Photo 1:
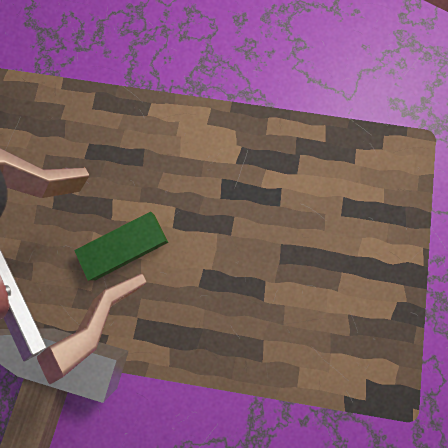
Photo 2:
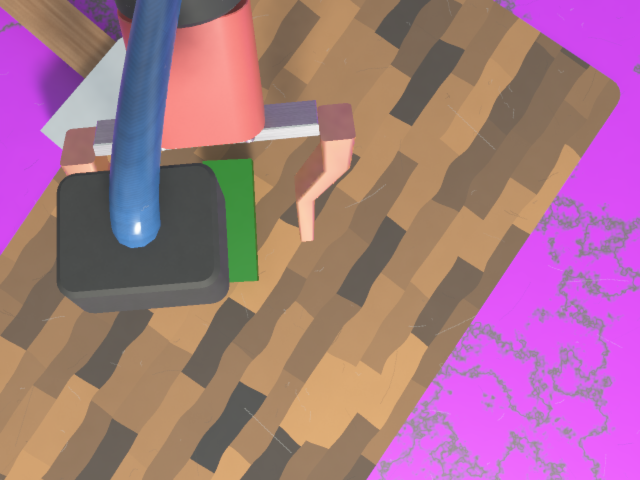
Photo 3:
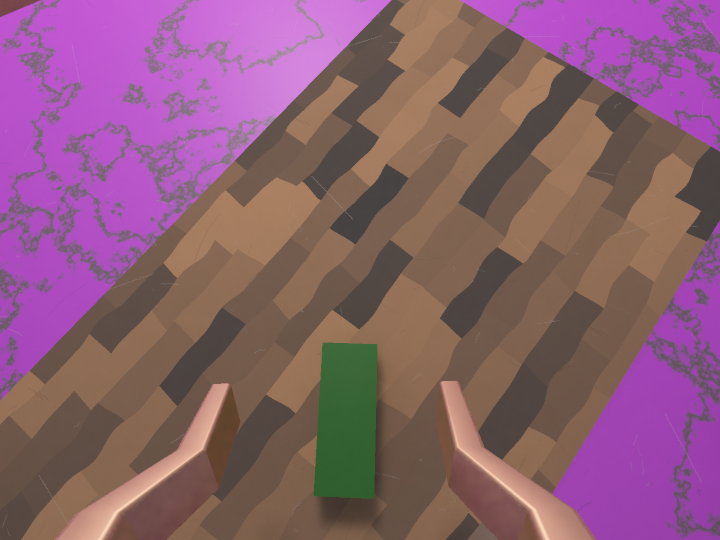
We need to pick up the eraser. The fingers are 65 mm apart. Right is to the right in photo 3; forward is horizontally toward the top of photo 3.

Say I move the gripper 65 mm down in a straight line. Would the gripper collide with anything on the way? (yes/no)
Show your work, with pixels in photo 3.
Path of the gripper's tip: (336, 403) to (346, 393)
Height above the table: 52 mm to -13 mm
After 46 mm, a finger hits the table at (420, 409).
Answer: yes
